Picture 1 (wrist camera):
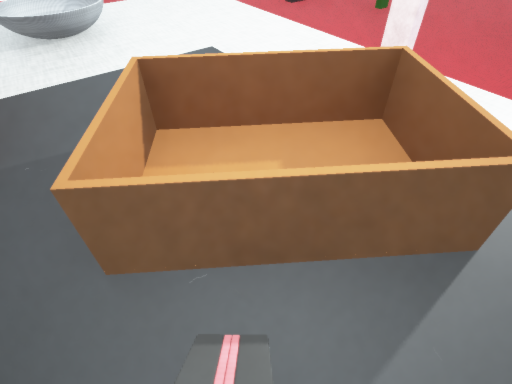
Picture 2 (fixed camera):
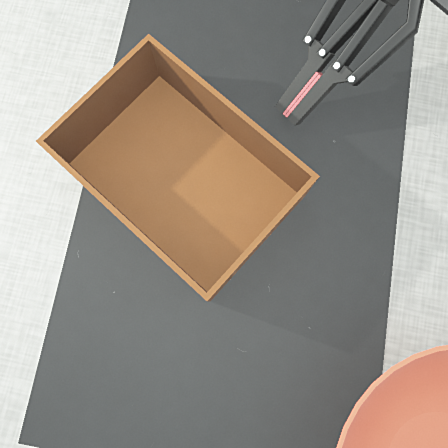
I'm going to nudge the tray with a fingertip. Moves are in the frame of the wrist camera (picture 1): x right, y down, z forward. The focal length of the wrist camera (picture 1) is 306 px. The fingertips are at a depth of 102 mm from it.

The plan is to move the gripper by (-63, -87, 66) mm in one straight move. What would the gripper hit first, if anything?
The tray

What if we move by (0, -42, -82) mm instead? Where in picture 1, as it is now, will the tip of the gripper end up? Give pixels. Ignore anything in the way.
(133, 375)

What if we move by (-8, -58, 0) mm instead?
(209, 179)

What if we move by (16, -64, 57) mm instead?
(271, 172)
